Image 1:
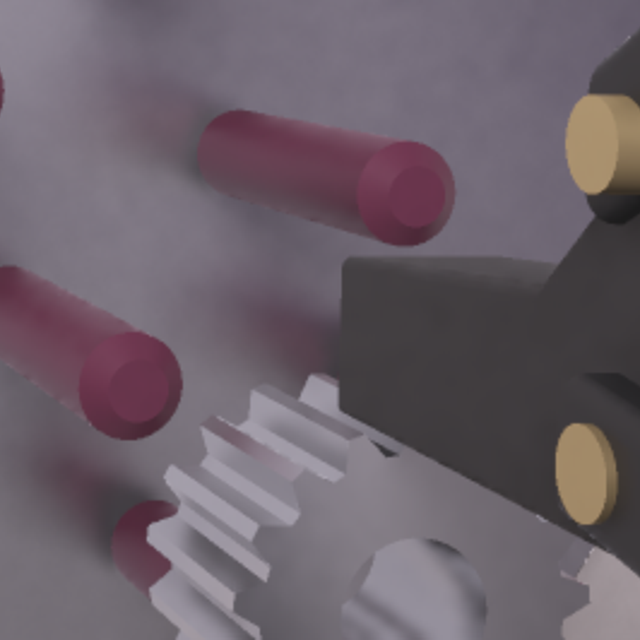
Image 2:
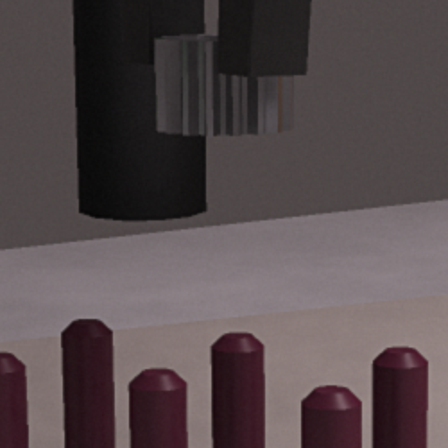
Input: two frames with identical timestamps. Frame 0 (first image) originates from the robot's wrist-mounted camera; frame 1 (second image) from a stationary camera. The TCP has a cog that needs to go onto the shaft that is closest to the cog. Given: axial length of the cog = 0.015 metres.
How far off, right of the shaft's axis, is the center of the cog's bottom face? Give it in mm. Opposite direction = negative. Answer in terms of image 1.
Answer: 0
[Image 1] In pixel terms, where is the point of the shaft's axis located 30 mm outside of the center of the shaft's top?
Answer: (279, 478)
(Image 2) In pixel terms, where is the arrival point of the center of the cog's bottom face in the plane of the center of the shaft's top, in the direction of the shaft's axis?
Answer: (227, 332)
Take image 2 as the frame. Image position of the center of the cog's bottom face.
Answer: (225, 128)
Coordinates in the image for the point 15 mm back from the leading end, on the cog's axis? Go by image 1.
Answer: (412, 615)
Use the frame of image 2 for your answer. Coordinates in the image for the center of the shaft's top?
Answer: (237, 335)
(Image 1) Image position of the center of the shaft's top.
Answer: (138, 391)
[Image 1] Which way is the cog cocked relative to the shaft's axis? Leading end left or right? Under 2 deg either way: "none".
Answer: none
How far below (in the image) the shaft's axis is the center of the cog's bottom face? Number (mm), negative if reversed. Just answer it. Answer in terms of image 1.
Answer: 3
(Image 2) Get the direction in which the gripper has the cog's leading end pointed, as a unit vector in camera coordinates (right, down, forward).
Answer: [0.01, 0.97, 0.25]
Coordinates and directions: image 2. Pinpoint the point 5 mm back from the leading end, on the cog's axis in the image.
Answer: (224, 99)
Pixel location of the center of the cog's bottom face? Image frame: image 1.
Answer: (310, 546)
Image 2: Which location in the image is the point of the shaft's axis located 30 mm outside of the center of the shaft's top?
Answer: (236, 161)
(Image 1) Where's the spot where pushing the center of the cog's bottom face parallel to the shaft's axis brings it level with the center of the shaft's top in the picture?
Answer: (138, 430)
